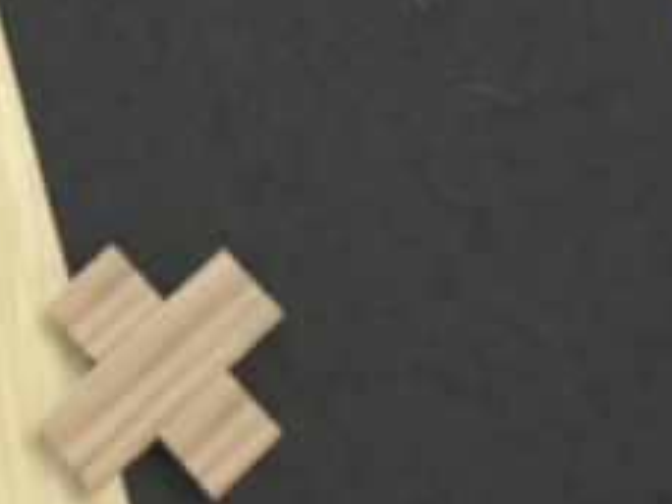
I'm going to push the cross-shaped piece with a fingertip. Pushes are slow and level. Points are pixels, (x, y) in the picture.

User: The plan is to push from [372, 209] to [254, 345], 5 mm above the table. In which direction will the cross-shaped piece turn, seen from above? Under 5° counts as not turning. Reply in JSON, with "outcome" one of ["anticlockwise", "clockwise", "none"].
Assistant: {"outcome": "clockwise"}
